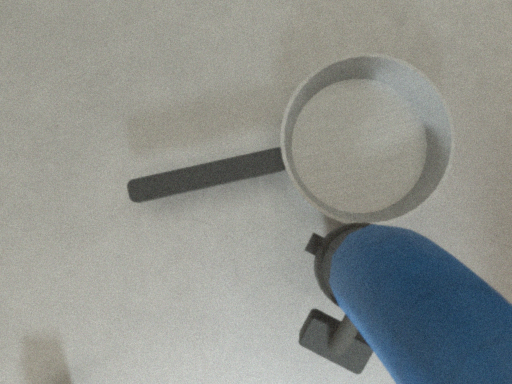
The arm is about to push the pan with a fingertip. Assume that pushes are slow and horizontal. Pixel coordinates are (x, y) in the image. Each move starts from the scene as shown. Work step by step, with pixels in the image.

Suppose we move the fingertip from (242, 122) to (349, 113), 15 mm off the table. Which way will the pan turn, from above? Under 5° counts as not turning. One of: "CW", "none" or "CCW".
Center of mass: (351, 145)
Looking along the push, its line passes 32 mm left of the center of mass.
Pushing on the left turns it clockwise.
Answer: CW

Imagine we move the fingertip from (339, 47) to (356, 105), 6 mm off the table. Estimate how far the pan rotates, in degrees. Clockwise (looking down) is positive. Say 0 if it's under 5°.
Center of mass: (351, 145)
Looking along the push, its line passes 18 mm left of the center of mass.
Pushing on the left turns it clockwise.
Answer: 13

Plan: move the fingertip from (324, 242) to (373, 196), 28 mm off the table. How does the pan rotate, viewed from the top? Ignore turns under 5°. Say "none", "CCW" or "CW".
Center of mass: (351, 145)
Looking along the push, its line passes 50 mm right of the center of mass.
Pushing on the right turns it counterclockwise.
Answer: CCW

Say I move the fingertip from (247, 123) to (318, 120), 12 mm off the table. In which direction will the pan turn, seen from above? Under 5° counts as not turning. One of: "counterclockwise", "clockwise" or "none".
Center of mass: (351, 145)
Looking along the push, its line passes 27 mm left of the center of mass.
Pushing on the left turns it clockwise.
Answer: clockwise

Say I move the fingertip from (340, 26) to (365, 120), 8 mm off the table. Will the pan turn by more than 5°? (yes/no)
Center of mass: (351, 145)
Looking along the push, its line passes 21 mm left of the center of mass.
Pushing on the left turns it clockwise.
Answer: yes

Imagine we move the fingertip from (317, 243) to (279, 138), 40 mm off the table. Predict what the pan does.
Center of mass: (351, 145)
Looking along the push, its line passes 66 mm left of the center of mass.
Pushing on the left turns it clockwise.
Answer: It slides, and turns clockwise by about 25° (seen from above).
